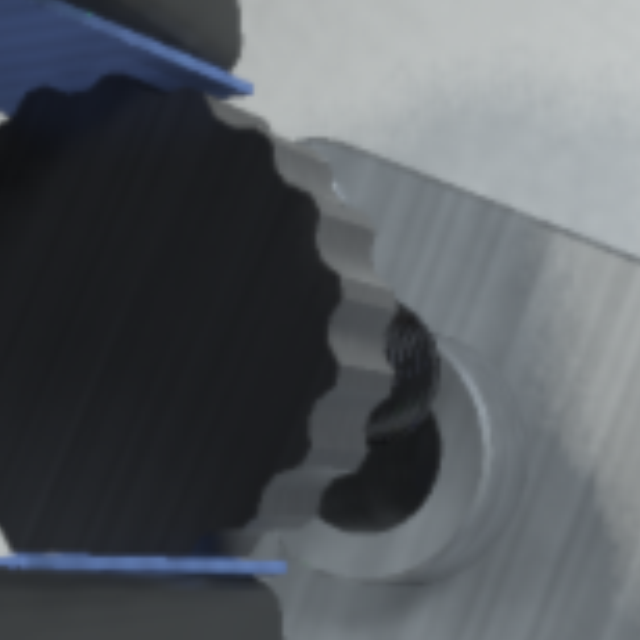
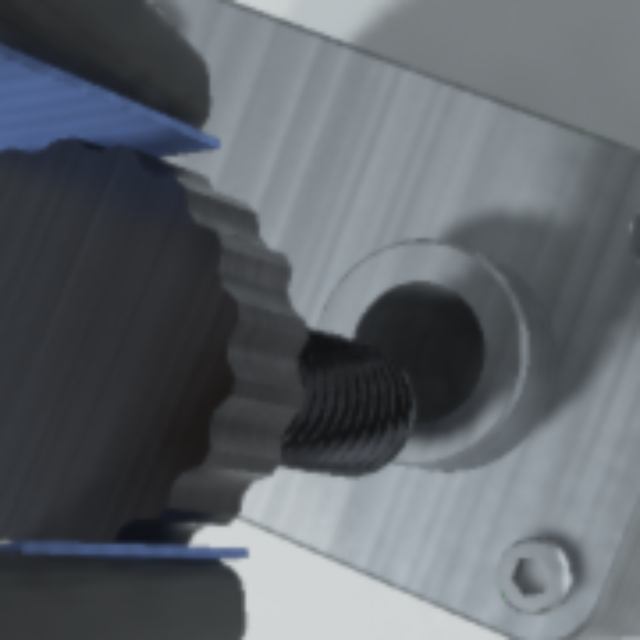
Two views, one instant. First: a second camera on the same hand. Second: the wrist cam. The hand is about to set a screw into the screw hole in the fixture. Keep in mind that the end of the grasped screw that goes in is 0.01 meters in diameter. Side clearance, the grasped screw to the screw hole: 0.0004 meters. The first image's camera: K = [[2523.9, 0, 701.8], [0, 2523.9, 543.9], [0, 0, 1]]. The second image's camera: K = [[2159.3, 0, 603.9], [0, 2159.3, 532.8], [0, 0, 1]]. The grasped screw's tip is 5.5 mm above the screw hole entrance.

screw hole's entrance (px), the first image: (365, 452)
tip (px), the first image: (367, 371)
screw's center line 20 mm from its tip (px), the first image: (246, 349)
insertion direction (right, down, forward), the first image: [0.28, 0.02, 0.96]
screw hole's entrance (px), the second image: (417, 352)
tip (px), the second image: (357, 411)
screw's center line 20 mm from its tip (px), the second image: (216, 380)
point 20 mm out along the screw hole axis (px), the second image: (308, 322)
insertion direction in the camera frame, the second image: [0.28, 0.02, 0.96]
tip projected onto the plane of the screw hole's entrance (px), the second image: (385, 416)
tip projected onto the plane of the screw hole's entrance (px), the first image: (401, 378)
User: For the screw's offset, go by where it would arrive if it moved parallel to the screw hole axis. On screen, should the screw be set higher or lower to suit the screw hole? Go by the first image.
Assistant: lower
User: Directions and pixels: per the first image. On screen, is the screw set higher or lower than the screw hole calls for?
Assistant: higher
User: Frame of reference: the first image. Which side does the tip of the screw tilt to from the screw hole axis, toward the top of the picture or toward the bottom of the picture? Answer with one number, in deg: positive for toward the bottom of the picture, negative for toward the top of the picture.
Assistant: -1
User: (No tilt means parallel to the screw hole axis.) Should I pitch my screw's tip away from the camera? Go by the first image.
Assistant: No.
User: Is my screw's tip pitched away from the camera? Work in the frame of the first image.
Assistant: Yes.
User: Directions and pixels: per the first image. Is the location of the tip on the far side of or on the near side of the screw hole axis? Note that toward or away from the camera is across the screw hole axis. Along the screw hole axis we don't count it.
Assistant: near side
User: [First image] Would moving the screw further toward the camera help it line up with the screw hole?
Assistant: No
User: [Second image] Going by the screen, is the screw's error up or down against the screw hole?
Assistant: The error is down on the screen.
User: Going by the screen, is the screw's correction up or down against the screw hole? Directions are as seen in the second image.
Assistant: The correction is up on the screen.
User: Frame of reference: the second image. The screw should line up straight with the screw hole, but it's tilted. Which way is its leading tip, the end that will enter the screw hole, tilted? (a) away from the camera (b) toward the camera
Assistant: b
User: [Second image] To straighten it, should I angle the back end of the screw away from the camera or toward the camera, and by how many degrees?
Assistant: Toward the camera, 5 degrees
